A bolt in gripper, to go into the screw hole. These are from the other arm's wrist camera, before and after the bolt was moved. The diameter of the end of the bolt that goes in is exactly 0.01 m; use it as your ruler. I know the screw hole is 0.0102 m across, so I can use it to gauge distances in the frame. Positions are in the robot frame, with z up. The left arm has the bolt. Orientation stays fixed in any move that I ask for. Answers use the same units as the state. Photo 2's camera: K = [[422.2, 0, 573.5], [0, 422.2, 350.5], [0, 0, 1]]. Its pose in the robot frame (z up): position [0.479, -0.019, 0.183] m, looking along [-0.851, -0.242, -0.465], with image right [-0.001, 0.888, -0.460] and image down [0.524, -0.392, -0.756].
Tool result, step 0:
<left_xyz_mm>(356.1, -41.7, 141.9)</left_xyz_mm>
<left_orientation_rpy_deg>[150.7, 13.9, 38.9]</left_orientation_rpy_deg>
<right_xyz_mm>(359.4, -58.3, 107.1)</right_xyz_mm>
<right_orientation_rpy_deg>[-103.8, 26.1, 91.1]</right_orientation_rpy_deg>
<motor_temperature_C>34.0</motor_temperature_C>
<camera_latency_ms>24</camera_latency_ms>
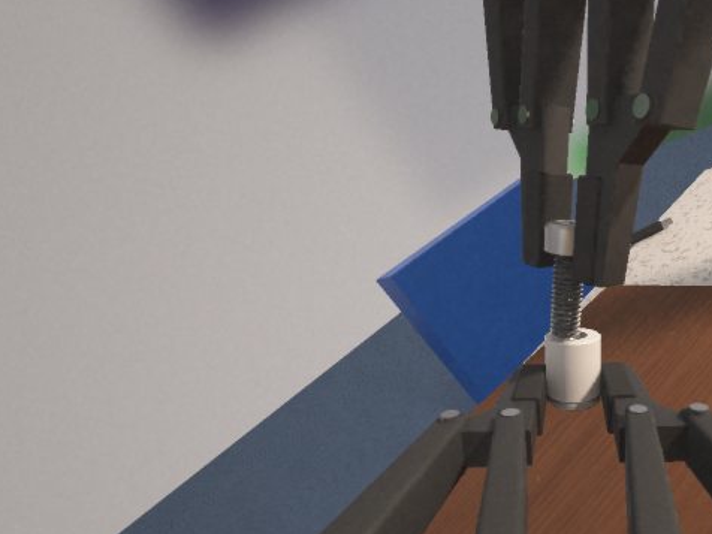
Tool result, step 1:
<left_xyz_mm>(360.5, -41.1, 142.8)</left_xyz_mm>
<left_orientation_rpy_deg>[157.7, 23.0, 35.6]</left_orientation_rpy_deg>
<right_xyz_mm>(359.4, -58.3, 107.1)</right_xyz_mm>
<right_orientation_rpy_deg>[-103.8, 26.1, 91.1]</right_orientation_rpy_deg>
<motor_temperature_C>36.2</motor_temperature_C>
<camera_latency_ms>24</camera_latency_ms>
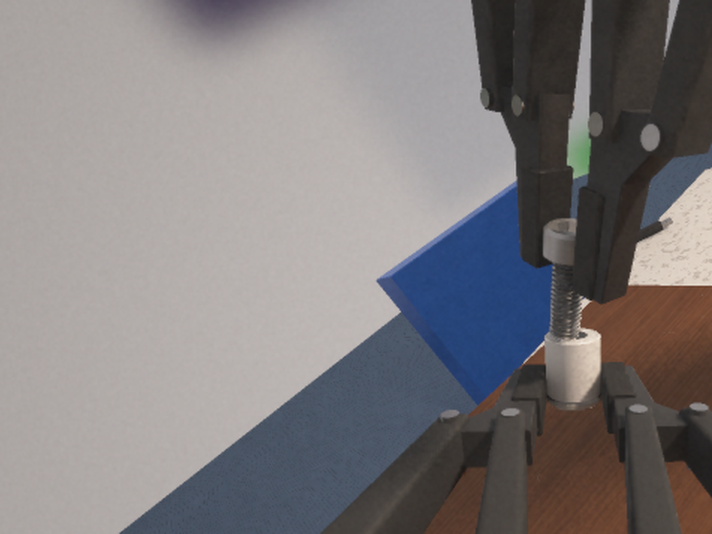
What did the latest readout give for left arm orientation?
[157.7, 23.0, 35.6]
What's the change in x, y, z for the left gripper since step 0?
(4.4, 0.6, 0.9)
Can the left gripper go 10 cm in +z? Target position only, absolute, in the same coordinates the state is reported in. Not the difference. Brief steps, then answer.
Now at (360.5, -41.1, 142.8)
Move by (0.0, 0.0, 100.0)
x: 360.5 + 0.0 = 360.5
y: -41.1 + 0.0 = -41.1
z: 142.8 + 100.0 = 242.8
Answer: (360.5, -41.1, 242.8)
